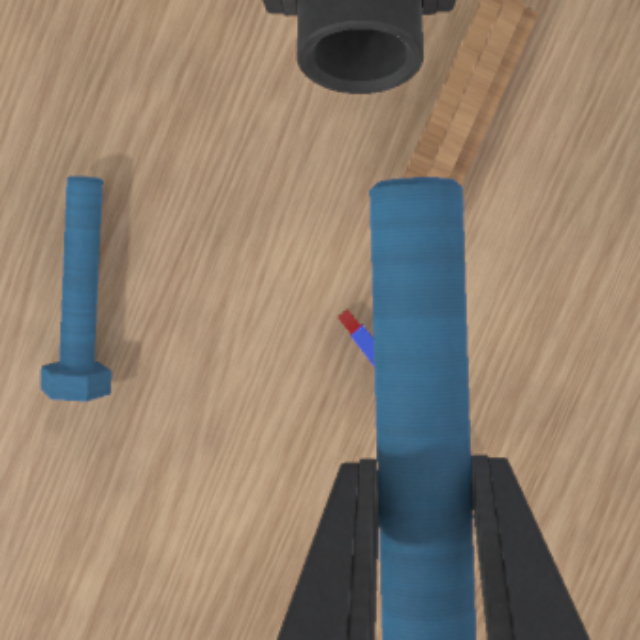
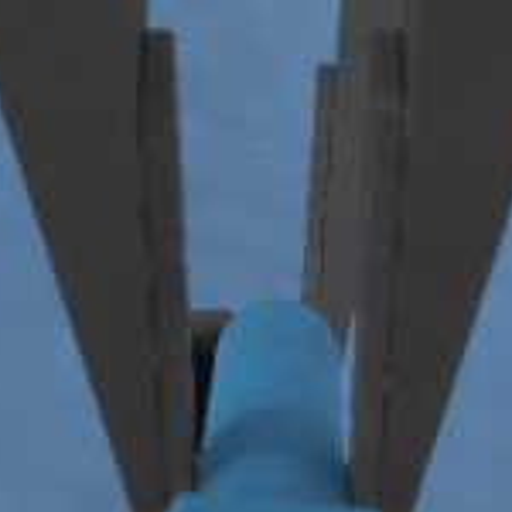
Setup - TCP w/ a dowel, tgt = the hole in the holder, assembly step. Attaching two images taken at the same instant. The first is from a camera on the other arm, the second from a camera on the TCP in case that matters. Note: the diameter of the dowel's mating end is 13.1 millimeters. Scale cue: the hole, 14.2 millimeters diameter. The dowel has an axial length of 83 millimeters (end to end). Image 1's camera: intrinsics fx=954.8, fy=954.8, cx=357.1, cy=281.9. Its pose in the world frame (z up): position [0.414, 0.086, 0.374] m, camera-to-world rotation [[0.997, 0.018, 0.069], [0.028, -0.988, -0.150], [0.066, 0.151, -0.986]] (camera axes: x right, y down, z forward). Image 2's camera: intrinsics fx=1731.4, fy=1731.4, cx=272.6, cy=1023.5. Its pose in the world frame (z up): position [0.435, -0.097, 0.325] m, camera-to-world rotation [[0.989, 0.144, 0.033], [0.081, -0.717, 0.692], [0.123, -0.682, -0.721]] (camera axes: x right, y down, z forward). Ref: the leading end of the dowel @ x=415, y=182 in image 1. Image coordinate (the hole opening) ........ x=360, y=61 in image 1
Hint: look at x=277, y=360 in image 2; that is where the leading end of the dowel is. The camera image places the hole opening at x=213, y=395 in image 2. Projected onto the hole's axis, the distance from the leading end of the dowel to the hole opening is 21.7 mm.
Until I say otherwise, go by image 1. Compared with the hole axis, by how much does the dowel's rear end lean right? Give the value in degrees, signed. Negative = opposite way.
0
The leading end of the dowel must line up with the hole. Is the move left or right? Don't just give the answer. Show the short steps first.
Tip at x=415, y=182, hole at x=360, y=61
Gap along the axis ≈ 21.7 mm
Pushed straight in, it lands at x=411, y=49
Its miss has a component of 51.5 px right
Scale that way ≈ 6.72 px/mm
Offset = 51.5 / 6.72 = 7.7 mm
Answer: left
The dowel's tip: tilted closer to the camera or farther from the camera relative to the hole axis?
closer
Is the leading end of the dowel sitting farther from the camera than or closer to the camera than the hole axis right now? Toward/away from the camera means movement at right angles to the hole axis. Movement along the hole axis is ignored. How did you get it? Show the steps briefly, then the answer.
Tip at x=415, y=182, hole at x=360, y=61
Gap along the axis ≈ 21.7 mm
Pushed straight in, it lands at x=411, y=49
Its miss has a component of 10.0 px closer to the camera
Scale that way ≈ 3.85 px/mm
Offset = 10.0 / 3.85 = 2.6 mm
Answer: closer
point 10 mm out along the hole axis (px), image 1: x=360, y=119
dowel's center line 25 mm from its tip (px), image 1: x=421, y=361
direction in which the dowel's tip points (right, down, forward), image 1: [-0.03, -1.00, 0.01]
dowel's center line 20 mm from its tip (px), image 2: x=275, y=421
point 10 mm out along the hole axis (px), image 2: x=209, y=390
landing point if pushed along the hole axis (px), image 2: x=279, y=374
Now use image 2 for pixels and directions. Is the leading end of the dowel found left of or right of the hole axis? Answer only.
right
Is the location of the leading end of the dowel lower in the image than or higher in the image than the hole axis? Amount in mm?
2.3 mm higher
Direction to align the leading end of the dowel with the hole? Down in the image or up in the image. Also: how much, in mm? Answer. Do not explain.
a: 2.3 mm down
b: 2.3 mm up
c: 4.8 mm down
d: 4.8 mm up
a
